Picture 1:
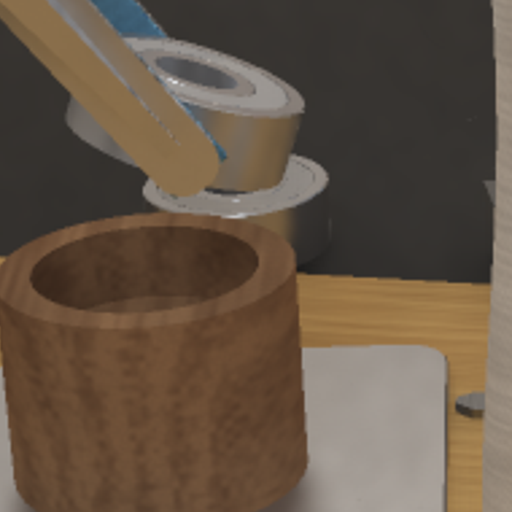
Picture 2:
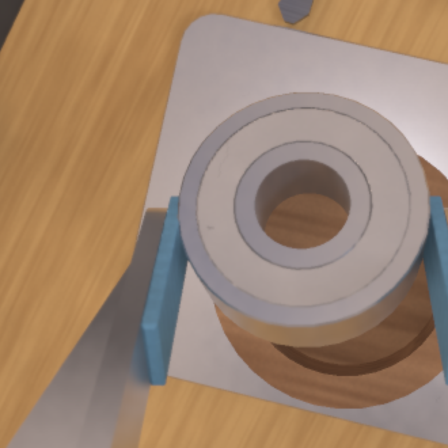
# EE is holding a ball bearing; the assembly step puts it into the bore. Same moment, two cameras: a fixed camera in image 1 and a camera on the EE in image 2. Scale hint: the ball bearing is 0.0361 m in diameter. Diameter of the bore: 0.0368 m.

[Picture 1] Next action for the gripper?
Swing the ball bearing's tail end 20 degrees to the left and 3 degrees toward the viewer, pivoting on its leading end. Move the ball bearing 6.4 mm to the left and 6.3 mm toward the viewer. Then slide it straight in.

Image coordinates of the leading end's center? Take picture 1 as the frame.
(174, 146)

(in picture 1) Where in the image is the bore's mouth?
(144, 268)

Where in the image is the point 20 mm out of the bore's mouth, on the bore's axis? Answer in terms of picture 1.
(134, 150)

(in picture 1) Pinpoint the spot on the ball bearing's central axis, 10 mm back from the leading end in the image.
(191, 88)

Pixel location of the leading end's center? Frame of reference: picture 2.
(308, 233)

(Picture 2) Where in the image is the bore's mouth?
(345, 272)

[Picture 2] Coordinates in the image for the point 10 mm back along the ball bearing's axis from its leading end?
(303, 210)

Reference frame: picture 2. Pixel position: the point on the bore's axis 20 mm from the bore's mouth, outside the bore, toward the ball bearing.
(343, 279)

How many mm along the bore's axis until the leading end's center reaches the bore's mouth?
17.9 mm

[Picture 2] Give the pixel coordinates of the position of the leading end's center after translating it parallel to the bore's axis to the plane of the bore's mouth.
(314, 232)

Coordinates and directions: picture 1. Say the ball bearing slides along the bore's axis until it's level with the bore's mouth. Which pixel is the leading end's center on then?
(182, 250)

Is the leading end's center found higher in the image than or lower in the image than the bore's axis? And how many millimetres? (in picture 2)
7.0 mm higher

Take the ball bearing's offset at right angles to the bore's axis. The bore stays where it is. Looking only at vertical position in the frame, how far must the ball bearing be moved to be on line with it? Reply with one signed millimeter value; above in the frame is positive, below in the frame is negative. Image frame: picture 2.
-7.0 mm
